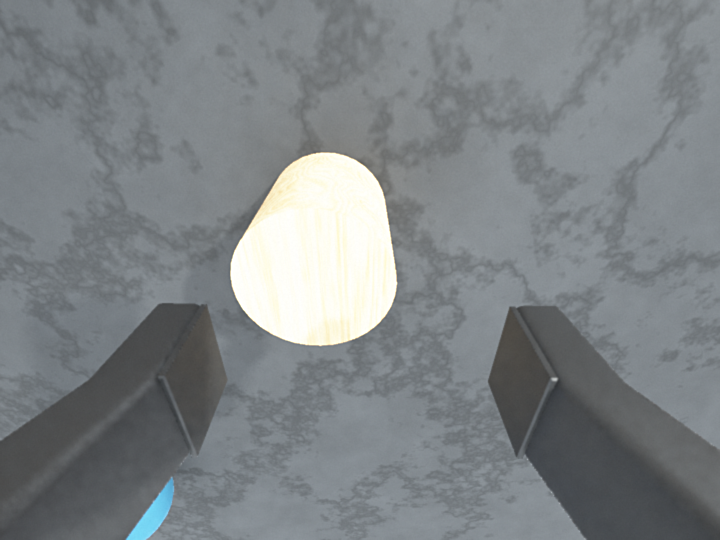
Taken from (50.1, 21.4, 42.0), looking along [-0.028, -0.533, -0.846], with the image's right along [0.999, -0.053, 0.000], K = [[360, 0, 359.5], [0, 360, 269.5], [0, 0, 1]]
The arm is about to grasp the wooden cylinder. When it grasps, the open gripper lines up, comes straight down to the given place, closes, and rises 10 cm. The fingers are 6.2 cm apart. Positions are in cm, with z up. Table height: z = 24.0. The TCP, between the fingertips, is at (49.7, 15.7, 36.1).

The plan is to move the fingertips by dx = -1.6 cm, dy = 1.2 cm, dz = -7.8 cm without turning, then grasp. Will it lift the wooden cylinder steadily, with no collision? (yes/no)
no

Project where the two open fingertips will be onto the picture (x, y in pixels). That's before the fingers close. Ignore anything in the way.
(237, 182) and (397, 184)

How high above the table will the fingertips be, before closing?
4.3 cm
